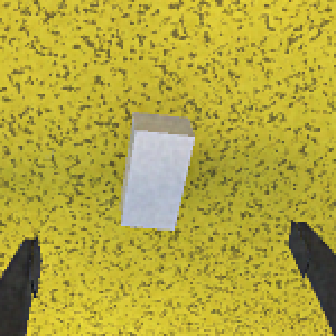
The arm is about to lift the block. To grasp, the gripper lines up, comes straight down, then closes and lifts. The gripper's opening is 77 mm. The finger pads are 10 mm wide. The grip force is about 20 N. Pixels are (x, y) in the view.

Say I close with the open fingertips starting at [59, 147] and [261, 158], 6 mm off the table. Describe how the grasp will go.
It's held firmly, and lifts cleanly.
